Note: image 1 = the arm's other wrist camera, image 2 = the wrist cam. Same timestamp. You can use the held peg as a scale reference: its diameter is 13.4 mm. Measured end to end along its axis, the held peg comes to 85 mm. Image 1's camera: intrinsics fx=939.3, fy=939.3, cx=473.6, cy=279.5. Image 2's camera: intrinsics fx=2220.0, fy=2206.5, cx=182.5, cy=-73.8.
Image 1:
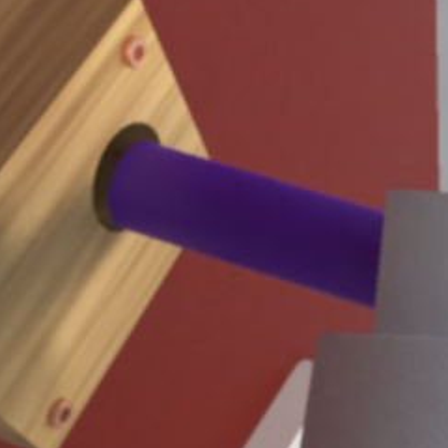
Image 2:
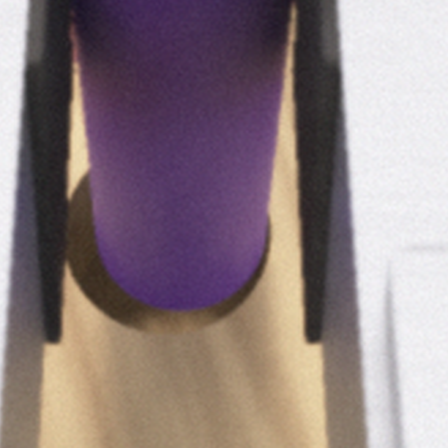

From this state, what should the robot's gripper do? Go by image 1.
It's lined up and straight, so push it straight in.
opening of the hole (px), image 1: (129, 177)
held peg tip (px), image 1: (137, 185)
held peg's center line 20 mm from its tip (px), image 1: (259, 223)
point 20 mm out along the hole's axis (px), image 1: (251, 215)
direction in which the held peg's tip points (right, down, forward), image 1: [-0.94, -0.29, 0.20]
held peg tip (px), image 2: (180, 228)
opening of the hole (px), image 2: (166, 232)
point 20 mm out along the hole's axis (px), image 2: (165, 147)
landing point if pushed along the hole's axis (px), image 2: (180, 232)
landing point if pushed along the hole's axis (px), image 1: (130, 183)
